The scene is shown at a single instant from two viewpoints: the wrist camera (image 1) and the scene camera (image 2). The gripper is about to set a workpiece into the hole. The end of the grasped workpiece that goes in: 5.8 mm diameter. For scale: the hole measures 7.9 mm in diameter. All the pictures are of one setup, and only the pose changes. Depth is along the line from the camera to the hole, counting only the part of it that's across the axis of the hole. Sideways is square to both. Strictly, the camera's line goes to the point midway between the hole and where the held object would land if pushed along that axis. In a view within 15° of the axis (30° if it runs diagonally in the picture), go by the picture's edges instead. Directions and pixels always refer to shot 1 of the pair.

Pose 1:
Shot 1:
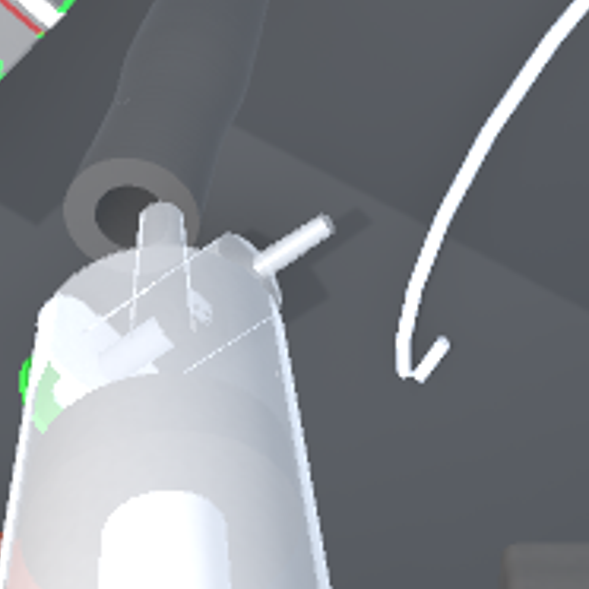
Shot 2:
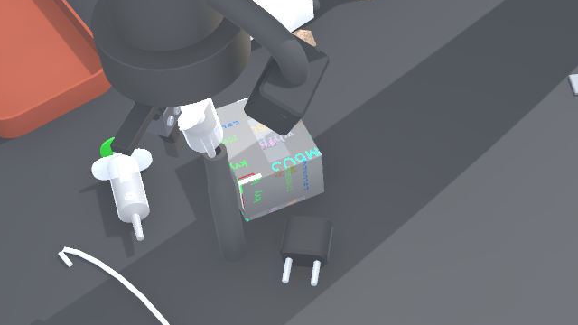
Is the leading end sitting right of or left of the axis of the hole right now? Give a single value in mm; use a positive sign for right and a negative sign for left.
3
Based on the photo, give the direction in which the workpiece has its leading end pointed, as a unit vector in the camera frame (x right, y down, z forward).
[-0.17, -0.47, 0.86]
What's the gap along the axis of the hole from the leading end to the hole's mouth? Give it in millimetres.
1 mm

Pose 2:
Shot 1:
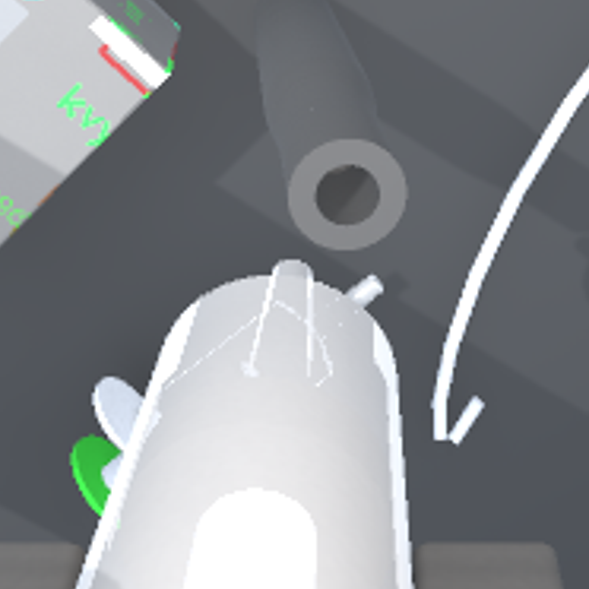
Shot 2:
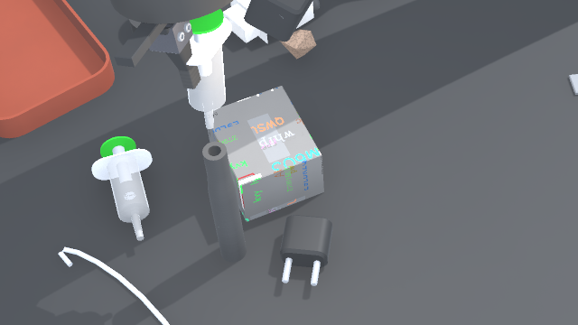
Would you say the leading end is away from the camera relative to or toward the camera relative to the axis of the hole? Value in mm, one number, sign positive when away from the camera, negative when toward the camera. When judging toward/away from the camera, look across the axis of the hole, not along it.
3
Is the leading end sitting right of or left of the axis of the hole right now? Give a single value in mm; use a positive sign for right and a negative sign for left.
-8
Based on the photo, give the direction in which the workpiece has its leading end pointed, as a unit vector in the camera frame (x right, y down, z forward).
[-0.01, -0.33, 0.94]
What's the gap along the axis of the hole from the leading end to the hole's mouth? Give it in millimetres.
12 mm

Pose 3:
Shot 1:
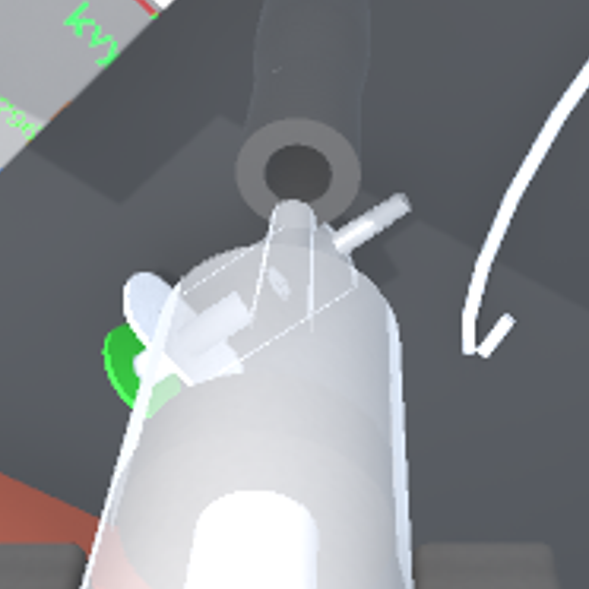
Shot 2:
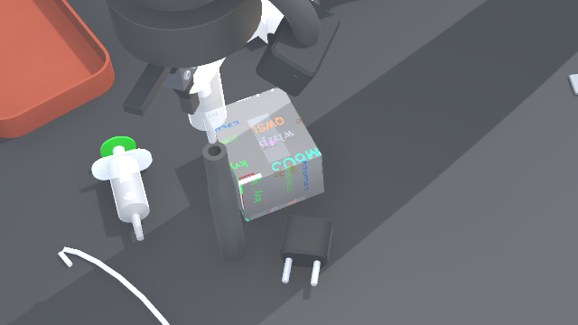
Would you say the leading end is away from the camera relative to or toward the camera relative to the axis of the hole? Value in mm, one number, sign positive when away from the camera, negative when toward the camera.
0
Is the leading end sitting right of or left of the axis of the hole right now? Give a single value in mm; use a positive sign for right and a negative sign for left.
0
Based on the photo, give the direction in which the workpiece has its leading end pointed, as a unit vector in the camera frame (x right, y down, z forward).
[0.00, -0.48, 0.88]
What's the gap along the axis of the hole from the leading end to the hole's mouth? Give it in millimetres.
10 mm
